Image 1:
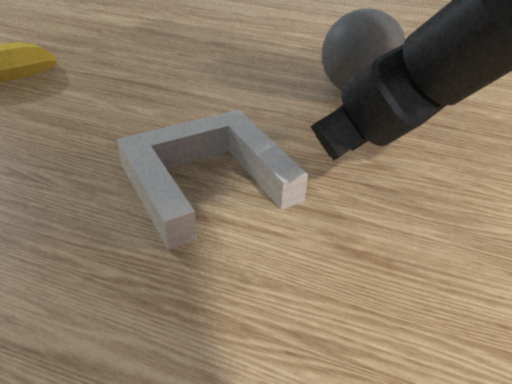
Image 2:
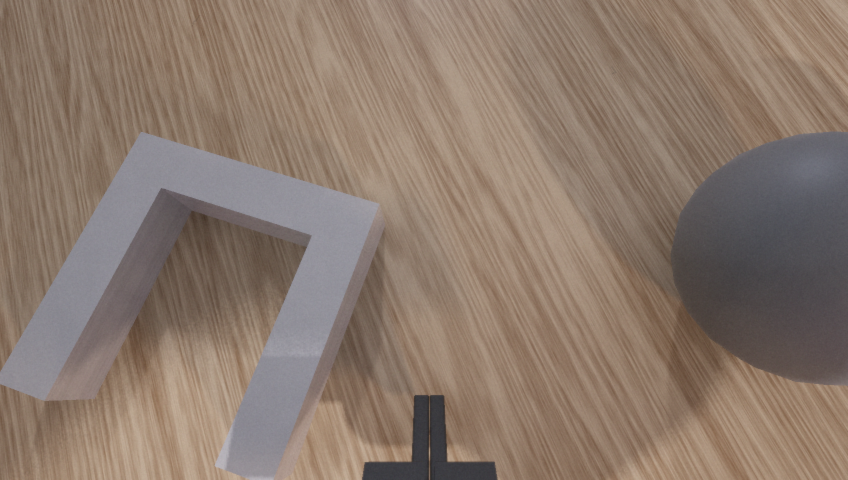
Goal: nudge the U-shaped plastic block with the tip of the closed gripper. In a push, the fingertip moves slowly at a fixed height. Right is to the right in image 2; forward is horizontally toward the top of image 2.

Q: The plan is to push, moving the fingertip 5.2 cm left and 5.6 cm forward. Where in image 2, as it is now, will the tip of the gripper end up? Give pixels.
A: [279, 247]

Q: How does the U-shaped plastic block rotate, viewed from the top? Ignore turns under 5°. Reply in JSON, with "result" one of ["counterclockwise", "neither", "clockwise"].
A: {"result": "counterclockwise"}

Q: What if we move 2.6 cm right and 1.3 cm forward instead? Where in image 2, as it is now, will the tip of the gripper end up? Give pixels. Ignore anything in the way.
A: [509, 372]
